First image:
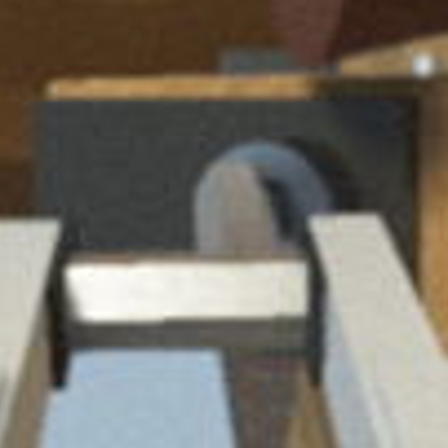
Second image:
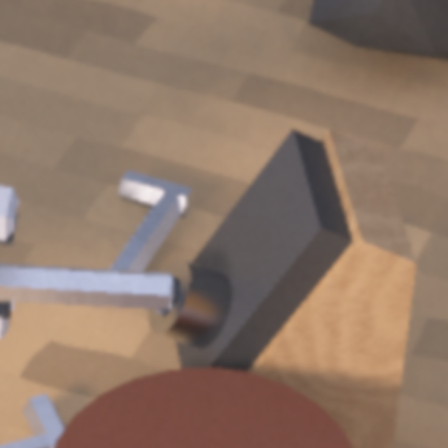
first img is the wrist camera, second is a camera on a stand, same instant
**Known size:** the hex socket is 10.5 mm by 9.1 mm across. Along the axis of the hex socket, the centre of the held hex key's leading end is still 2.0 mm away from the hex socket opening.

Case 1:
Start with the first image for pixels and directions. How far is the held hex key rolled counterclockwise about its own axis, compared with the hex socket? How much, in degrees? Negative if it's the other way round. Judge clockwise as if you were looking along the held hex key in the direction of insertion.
-1
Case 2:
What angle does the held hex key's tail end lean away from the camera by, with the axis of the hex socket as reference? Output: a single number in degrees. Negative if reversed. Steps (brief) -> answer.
Leading end at [230, 192]
50 mm back along its center line: [251, 299]
If it were straight, that would be at [33, 248]
The difference has a component of 167.2 px towards the camera
At about 8.84 px/mm, that's 167.2 / 8.84 = 18.9 mm
Its tail end leans asin(18.9 / 50) = 22° that way, so its leading end points away from the camera
Answer: -22
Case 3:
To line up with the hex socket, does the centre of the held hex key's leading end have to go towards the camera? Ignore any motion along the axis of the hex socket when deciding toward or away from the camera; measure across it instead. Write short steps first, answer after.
The first image: leading end at [230, 192], hex socket at [262, 215]
The second image: leading end at [171, 291], hex socket at [168, 296]
Let g be the gap along the axis, d the offset away from the first image's camera, and s the offset downward in the first image
s ≈ -4.3 mm
In the first image it looks 3.2 mm out along the axis: 0.39 g + 0.92 d + 0.03 s = 3.2
In the second image it looks -0.3 mm out along the axis: 0.9 g - 0.13 d + 0.41 s = -0.3
Solving: g = 2.0 mm, d = 2.8 mm
Answer: yes
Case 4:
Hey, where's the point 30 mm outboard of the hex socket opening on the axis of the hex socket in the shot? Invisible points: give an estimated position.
[165, 248]
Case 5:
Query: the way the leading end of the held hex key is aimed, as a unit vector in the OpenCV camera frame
[0.01, -0.22, 0.98]
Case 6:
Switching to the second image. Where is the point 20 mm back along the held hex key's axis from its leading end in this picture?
[92, 287]
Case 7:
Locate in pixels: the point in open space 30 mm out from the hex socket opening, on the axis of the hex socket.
[65, 257]
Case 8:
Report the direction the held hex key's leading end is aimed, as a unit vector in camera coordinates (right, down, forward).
[0.99, 0.04, 0.13]
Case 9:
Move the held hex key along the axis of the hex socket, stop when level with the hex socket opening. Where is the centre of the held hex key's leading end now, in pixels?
[178, 294]
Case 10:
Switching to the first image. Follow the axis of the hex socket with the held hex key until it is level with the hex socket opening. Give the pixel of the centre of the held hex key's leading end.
[236, 191]
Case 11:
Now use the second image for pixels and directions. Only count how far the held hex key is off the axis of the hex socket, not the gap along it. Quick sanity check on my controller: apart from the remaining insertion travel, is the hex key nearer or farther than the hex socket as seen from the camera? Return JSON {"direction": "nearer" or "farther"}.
{"direction": "nearer"}
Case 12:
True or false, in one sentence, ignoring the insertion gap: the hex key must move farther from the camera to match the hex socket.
True, it must move farther from the camera.
